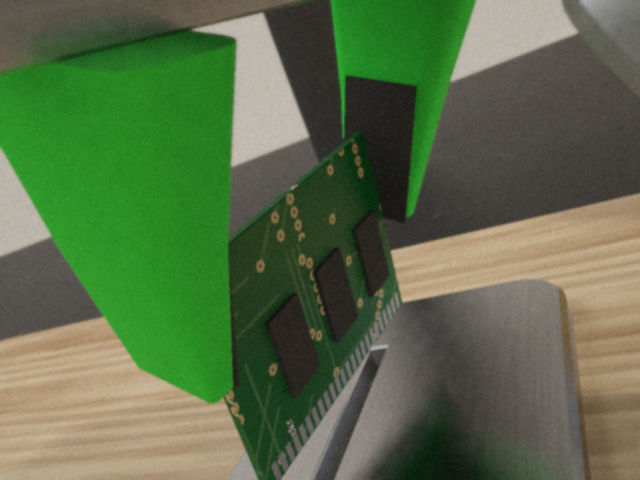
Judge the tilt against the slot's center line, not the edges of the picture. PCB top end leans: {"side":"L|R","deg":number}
{"side":"R","deg":4}
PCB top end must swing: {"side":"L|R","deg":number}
{"side":"L","deg":4}
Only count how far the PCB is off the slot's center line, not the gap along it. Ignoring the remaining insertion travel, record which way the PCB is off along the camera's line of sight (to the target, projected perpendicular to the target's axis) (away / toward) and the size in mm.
Toward, 1.5 mm
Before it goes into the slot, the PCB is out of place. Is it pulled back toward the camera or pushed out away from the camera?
Pulled back
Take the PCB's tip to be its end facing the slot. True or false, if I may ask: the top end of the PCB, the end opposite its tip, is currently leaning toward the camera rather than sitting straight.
True
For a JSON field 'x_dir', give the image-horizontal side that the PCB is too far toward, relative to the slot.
right
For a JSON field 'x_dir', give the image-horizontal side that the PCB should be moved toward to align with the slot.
left
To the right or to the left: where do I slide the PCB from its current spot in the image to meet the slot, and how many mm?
To the left, 2.5 mm
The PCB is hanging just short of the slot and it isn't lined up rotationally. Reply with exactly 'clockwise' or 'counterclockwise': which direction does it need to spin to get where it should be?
counterclockwise
